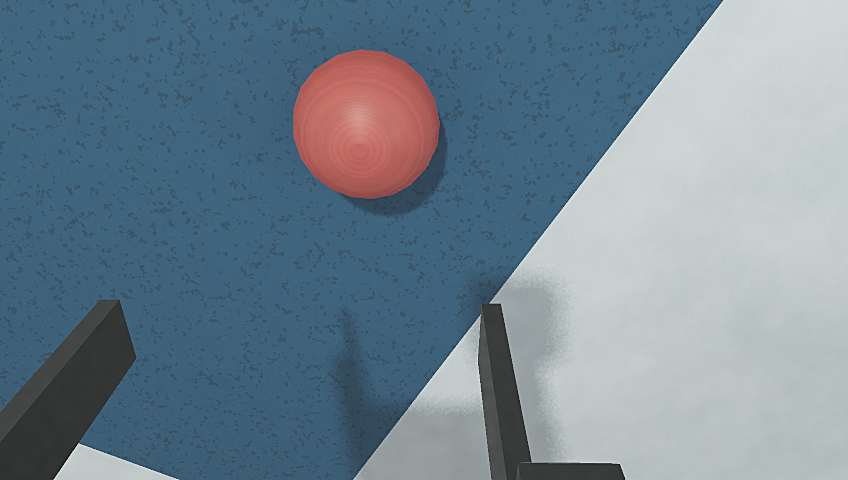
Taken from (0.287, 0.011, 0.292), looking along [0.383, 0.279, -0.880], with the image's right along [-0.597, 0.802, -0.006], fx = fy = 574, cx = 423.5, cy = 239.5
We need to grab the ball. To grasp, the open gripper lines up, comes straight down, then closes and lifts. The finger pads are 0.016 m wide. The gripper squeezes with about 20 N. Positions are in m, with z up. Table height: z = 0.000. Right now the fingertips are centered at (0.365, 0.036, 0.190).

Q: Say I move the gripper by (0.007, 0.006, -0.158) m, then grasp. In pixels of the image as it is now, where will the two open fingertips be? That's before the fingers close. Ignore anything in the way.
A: (289, 138) and (453, 140)

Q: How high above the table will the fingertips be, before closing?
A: 0.032 m

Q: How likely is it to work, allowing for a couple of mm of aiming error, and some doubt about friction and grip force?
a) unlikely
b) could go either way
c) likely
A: c
